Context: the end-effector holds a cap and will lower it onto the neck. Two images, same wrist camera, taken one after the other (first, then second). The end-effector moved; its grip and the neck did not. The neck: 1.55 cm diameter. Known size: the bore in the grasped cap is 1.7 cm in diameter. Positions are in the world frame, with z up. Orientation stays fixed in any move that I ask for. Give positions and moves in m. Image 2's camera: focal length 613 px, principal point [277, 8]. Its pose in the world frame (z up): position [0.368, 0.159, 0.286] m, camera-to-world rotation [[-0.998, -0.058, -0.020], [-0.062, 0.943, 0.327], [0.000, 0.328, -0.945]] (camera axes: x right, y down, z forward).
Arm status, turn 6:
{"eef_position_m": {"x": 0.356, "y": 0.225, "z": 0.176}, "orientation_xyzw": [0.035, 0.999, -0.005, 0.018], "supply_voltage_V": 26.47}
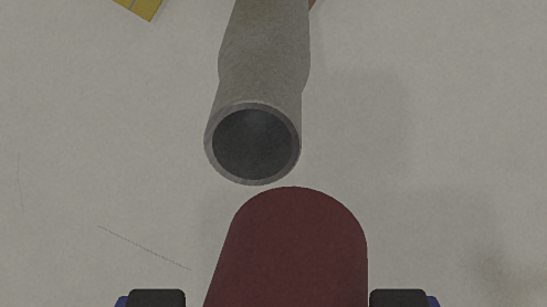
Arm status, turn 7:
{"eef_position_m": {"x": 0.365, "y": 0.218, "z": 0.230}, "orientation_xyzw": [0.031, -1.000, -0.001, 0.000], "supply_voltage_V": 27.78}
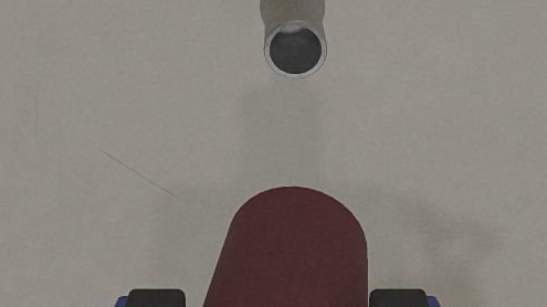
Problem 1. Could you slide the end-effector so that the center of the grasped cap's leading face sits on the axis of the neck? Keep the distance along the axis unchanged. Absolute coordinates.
{"x": 0.364, "y": 0.215, "z": 0.230}
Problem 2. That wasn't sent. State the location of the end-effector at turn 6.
{"x": 0.356, "y": 0.225, "z": 0.176}
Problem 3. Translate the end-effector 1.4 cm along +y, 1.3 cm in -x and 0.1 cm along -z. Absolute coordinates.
{"x": 0.352, "y": 0.232, "z": 0.229}
